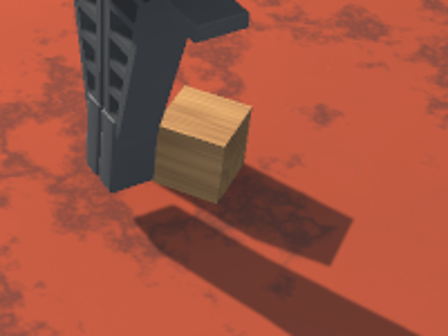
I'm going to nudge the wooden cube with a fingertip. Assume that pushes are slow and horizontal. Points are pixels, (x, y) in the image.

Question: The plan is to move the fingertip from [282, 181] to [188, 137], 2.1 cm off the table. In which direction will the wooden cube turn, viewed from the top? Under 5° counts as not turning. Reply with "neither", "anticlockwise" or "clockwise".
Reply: clockwise
